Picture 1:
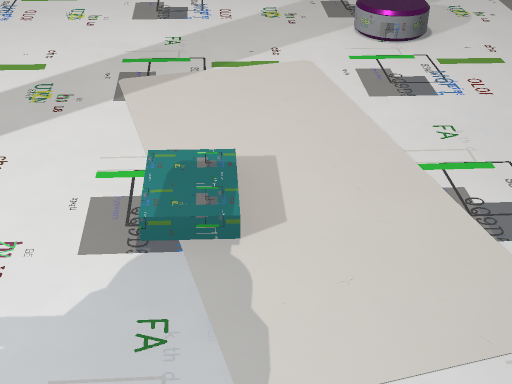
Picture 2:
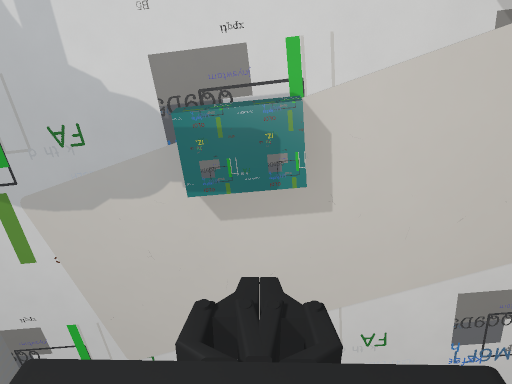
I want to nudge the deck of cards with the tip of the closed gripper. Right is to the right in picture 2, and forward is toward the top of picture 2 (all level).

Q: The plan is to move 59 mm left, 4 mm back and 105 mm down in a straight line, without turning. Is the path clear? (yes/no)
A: yes
